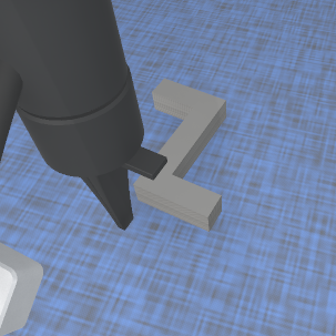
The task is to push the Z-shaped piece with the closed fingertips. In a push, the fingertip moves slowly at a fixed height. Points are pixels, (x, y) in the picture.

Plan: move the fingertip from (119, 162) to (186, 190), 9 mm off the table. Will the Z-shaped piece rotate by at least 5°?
Yes.
